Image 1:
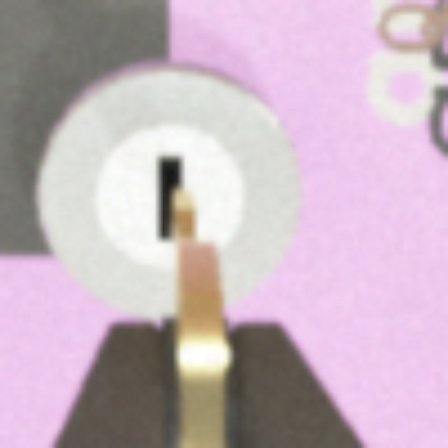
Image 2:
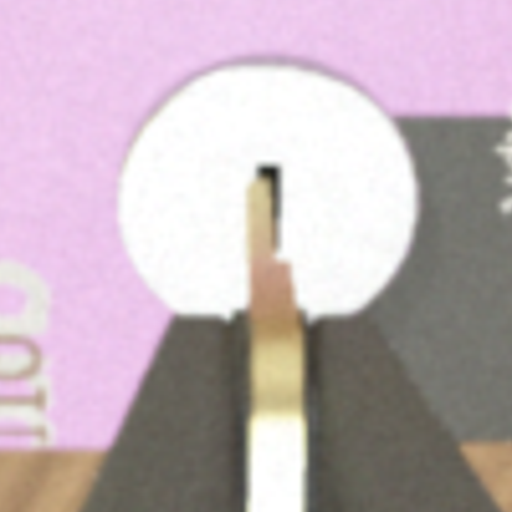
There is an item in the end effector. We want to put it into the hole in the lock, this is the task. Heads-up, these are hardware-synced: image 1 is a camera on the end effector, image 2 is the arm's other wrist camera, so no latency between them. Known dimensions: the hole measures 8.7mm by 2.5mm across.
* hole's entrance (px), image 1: (170, 197)
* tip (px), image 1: (183, 209)
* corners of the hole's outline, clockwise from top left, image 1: (157, 154), (183, 154), (182, 240), (156, 240)
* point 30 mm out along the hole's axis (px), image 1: (171, 297)
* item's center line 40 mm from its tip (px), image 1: (197, 388)
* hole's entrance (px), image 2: (268, 208)
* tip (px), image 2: (255, 214)
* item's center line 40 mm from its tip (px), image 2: (271, 424)
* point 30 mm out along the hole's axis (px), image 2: (288, 373)
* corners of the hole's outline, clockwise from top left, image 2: (254, 161), (284, 161), (282, 254), (253, 254)
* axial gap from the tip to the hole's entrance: 2 mm
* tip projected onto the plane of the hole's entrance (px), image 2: (253, 203)
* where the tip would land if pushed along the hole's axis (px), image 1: (182, 202)
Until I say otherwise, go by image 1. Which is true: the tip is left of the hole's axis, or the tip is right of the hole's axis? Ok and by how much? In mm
right, 1 mm
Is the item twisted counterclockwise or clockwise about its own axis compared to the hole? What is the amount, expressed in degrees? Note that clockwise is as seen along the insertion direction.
0.0°
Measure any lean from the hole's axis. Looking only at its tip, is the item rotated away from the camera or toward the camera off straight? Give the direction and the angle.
Toward the camera, 3.5°
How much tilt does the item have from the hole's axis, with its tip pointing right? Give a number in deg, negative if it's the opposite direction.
-0.8
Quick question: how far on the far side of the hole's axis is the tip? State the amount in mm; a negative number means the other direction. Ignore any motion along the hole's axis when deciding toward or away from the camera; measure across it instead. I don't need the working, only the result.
1
